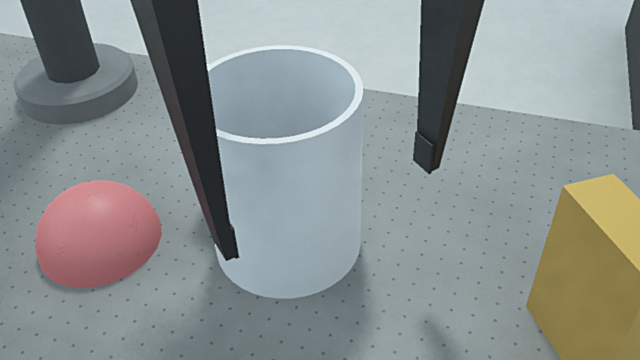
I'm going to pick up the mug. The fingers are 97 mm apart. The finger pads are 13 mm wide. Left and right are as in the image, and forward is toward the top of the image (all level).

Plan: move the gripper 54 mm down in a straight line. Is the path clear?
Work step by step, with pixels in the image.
Path of the gripper's tip: (332, 205) to (334, 283)
Height above the table: 75 mm to 21 mm
Nothing is in the way.
Answer: Yes.
